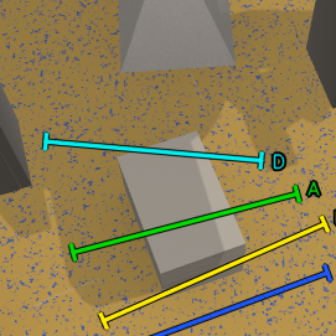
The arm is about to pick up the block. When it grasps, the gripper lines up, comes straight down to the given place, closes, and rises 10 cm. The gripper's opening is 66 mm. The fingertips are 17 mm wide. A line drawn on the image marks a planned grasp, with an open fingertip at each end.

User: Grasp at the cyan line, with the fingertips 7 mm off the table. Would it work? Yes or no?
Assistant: No
